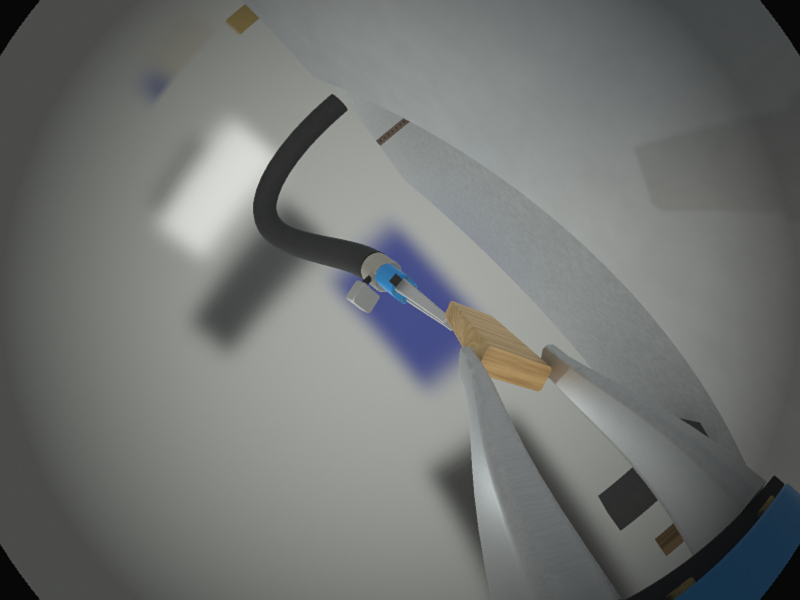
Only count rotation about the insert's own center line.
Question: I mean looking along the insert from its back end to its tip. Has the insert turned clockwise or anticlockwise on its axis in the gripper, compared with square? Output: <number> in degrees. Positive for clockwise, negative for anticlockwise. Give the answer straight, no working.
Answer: 19
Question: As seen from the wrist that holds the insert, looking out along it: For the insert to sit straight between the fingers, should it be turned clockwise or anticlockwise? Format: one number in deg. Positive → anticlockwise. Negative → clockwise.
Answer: 19
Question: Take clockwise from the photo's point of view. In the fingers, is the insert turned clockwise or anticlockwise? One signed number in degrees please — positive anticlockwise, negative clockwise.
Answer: -19
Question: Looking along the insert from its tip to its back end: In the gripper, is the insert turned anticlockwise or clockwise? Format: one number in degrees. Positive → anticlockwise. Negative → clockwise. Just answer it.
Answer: 19
